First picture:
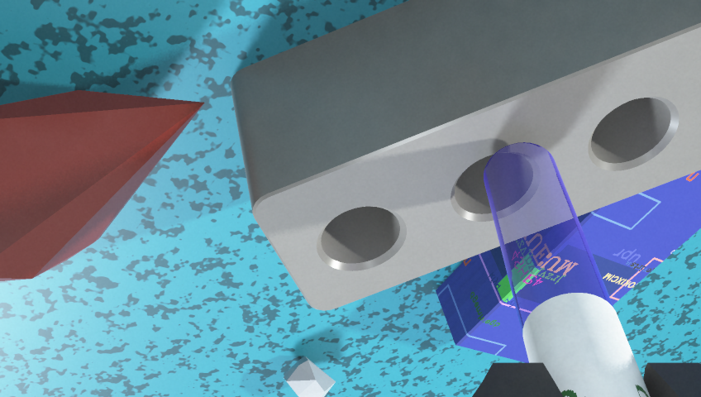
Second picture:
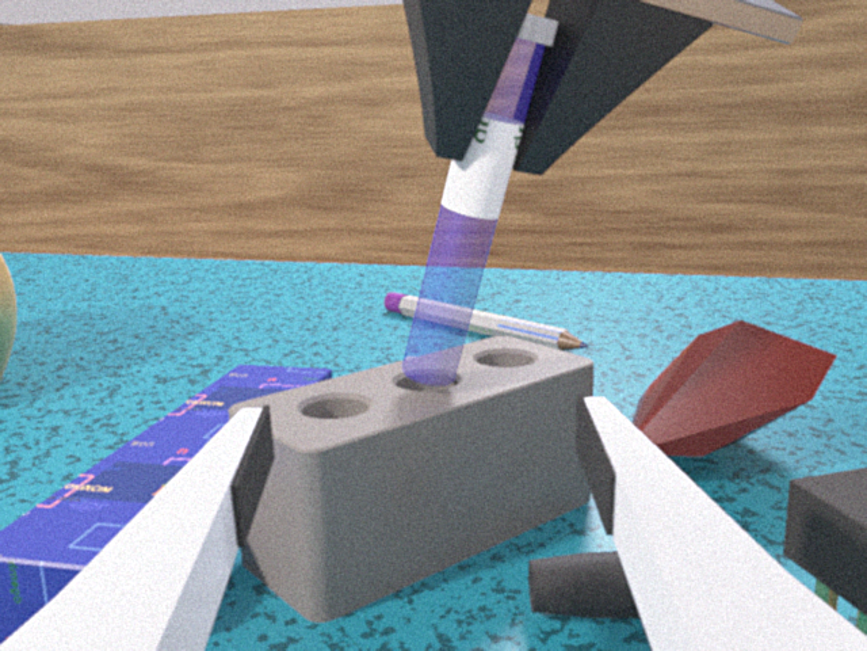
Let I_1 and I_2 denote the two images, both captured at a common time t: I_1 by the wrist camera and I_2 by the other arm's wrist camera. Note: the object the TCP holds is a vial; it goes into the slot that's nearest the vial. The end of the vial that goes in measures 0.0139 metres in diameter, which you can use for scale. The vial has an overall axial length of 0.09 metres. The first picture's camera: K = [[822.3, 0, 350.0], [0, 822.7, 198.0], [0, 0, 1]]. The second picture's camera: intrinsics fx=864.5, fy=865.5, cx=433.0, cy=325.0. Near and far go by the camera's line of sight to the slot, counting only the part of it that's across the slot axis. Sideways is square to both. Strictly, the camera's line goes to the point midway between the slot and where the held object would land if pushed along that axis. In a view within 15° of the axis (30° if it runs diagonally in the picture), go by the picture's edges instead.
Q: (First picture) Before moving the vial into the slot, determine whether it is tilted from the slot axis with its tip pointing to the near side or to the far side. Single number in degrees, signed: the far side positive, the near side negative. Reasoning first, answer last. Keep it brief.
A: If it were straight, the vial would be seen about 48° from end-on
It's seen about 33° from end-on
Its back end leans 48 - 33 = 15° to the near side, so its tip points to the far side
Final answer: 15
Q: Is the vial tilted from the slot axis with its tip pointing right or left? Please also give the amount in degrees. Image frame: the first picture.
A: 6° right
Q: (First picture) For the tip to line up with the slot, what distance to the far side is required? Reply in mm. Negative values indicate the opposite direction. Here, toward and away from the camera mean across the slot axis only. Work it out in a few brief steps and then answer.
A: The first picture: tip at (518, 171), slot at (495, 188)
The second picture: tip at (427, 375), slot at (426, 379)
Let g be the gap along the axis, d the offset away from the first picture's camera, and s the offset to the right in the first picture
s ≈ 5.5 mm
In the first picture it looks -1.0 mm out along the axis: 0.75 g + 0.67 d - 0.01 s = -1.0
In the second picture it looks 0.2 mm across the axis (right is positive): -0.73 d - 0.69 s = 0.2
Solving: g = 3.6 mm, d = -5.5 mm
Final answer: 5.5
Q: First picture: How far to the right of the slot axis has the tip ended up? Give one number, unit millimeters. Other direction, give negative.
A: 5.5
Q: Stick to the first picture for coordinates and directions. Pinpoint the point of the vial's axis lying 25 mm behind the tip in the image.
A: (544, 249)
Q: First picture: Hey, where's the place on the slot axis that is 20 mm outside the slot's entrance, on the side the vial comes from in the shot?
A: (531, 260)
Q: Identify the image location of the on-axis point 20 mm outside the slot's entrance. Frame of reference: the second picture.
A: (424, 306)
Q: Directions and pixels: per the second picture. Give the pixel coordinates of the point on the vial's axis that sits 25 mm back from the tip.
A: (450, 284)
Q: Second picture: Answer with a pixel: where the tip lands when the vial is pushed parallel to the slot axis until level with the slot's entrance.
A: (427, 389)
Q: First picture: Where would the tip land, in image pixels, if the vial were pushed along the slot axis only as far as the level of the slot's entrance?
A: (512, 158)
